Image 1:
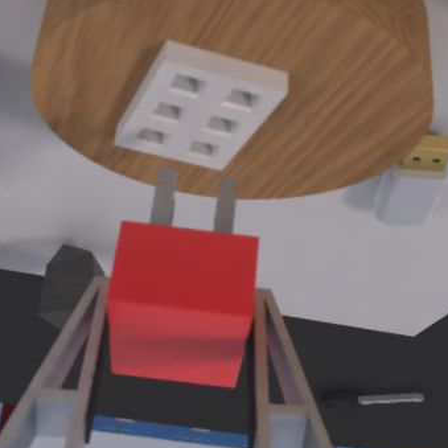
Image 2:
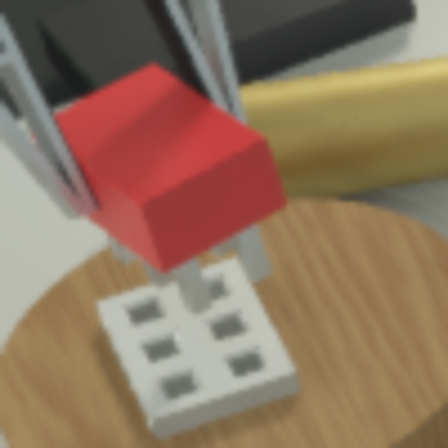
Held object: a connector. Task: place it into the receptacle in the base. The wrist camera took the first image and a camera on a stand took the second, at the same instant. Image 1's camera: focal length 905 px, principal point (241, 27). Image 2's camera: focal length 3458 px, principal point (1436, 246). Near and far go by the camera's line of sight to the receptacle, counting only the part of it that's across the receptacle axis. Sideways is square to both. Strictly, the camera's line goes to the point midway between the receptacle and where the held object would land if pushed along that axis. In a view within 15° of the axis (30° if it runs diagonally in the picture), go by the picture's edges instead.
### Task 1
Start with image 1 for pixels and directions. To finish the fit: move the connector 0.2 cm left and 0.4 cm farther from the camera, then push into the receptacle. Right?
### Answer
Not yet. That move goes the wrong way. Tilt the connector's back end 3° farther from the camera, pivoting on its leading end. Turn it 17° clockwise, as seen from its back end. Shift the connector 0.2 cm left and 0.4 cm closer to the camera. Then push it straight in.
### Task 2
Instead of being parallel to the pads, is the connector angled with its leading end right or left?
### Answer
Right
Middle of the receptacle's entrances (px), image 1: (195, 120)
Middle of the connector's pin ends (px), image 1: (195, 205)
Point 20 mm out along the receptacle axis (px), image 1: (186, 206)
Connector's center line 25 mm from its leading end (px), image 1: (179, 324)
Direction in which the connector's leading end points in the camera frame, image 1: [0.09, -0.77, 0.64]
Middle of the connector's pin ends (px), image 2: (193, 265)
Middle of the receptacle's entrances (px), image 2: (194, 336)
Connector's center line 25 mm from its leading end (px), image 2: (154, 153)
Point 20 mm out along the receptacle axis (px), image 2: (170, 251)
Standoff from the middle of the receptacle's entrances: 1.8 cm
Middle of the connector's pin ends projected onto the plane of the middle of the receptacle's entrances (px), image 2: (214, 340)
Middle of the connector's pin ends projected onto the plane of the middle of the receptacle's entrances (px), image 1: (203, 129)
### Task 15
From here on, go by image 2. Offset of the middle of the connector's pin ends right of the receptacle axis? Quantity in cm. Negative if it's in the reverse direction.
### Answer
+0.3
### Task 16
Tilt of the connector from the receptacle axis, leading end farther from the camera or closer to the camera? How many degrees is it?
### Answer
Closer, 2°
